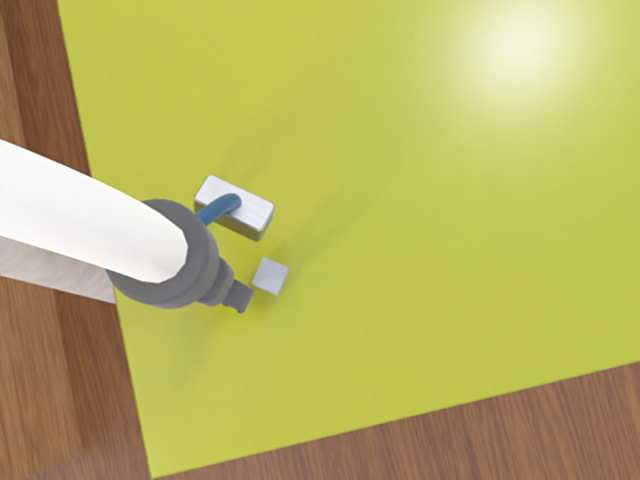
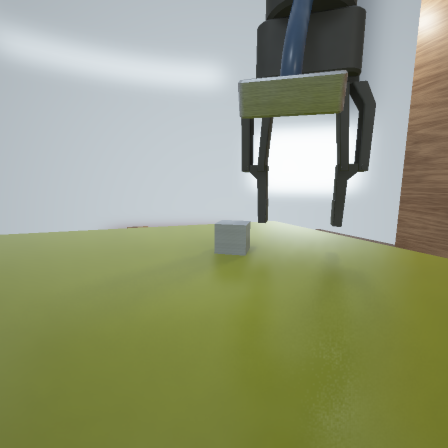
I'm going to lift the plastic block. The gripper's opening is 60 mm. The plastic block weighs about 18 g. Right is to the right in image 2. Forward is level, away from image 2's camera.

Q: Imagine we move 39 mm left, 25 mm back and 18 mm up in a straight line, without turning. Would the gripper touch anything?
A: No
